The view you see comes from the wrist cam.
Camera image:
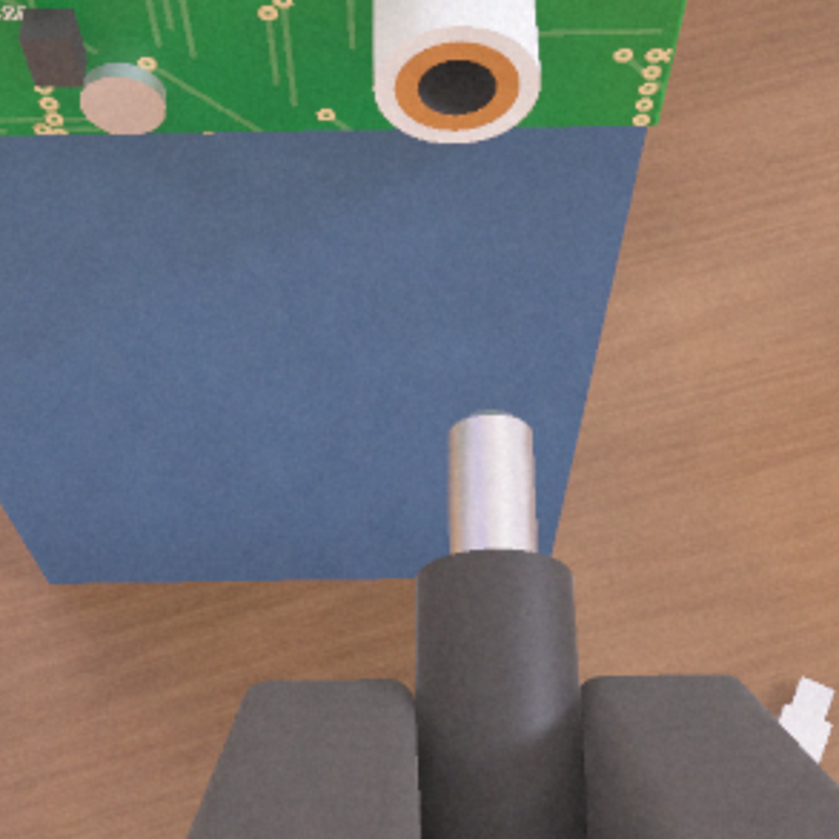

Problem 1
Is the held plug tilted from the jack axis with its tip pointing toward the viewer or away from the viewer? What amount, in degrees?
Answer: 0.0°
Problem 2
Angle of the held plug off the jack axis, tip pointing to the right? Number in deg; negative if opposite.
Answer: 1.1
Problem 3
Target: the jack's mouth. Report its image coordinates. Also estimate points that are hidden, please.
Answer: [457, 87]
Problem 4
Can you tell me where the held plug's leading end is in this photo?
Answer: [489, 424]
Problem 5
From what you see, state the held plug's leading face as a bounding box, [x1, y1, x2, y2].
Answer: [460, 410, 519, 438]
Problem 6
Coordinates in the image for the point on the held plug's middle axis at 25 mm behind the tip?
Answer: [500, 809]
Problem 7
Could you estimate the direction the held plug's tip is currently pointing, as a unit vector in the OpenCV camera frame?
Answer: [0.01, -0.88, 0.47]
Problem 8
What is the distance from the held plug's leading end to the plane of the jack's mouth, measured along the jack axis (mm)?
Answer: 29.9 mm
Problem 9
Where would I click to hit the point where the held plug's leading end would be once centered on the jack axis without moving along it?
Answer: [472, 430]
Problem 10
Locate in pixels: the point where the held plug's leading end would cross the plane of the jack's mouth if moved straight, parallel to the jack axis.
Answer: [472, 80]
